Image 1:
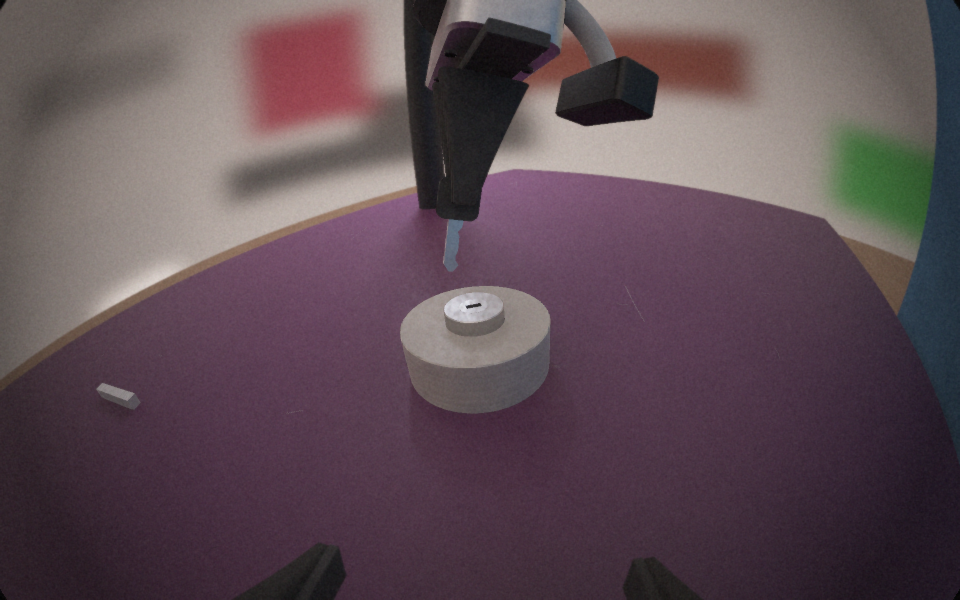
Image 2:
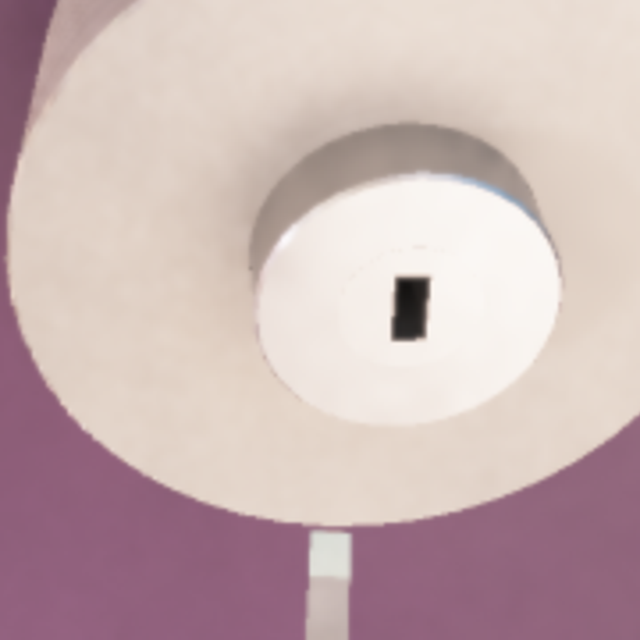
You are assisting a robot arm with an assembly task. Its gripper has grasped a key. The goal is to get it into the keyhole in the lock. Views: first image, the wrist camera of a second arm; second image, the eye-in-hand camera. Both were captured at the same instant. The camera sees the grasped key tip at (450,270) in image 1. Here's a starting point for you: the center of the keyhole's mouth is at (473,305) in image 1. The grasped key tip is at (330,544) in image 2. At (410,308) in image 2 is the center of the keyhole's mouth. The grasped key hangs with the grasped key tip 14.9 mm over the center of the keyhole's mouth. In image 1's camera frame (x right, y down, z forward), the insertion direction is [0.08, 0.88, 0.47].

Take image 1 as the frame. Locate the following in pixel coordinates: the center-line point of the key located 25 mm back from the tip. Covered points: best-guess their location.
(456,213)
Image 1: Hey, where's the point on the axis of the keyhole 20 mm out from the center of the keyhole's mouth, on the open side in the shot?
(469,263)
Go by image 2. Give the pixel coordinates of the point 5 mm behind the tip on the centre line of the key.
(328,597)
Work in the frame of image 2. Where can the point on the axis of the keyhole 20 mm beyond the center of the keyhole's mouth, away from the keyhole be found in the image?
(464,529)
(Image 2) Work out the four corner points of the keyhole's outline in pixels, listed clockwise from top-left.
(394,276), (431,274), (425,339), (390,341)
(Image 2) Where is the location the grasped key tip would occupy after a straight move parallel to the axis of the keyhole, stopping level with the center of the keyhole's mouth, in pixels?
(310,380)
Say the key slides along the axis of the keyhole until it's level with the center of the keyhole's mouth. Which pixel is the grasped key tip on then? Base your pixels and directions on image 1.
(454,300)
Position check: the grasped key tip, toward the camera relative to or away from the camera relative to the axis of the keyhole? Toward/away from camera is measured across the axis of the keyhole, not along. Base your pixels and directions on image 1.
Away
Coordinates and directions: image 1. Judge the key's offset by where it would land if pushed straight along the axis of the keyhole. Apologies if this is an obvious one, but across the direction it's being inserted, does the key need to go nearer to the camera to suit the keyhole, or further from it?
nearer
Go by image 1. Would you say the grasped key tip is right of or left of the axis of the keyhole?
Left
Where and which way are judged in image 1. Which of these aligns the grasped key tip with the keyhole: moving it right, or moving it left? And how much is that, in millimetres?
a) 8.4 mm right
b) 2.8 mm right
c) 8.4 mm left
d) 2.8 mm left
a
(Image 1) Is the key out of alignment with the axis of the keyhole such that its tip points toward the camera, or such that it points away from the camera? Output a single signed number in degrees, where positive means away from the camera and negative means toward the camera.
-10.6
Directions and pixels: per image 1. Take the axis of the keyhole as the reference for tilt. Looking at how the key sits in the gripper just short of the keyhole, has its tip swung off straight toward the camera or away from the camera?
Its tip has swung 10.6° toward the camera.
